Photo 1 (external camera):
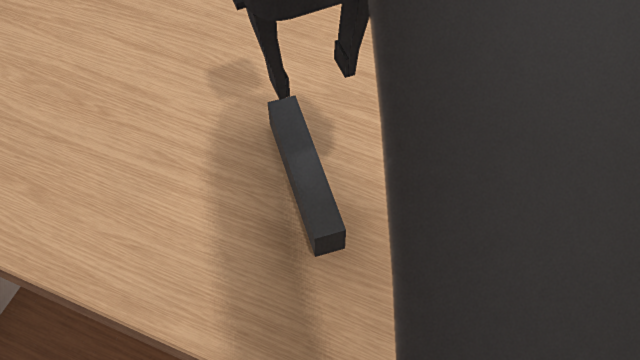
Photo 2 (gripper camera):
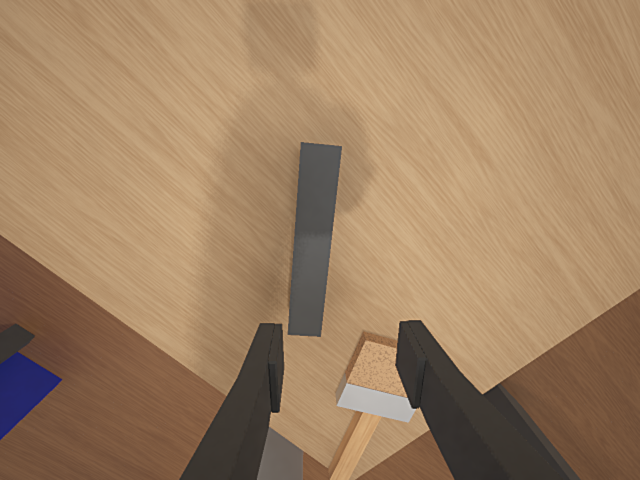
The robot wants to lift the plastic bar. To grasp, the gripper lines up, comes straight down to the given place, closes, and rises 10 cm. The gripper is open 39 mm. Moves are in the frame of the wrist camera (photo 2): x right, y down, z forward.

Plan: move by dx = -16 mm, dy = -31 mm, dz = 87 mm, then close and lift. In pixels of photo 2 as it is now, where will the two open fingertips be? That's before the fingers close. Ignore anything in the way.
[275, 247] and [336, 246]

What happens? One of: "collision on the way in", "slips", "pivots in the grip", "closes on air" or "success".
closes on air
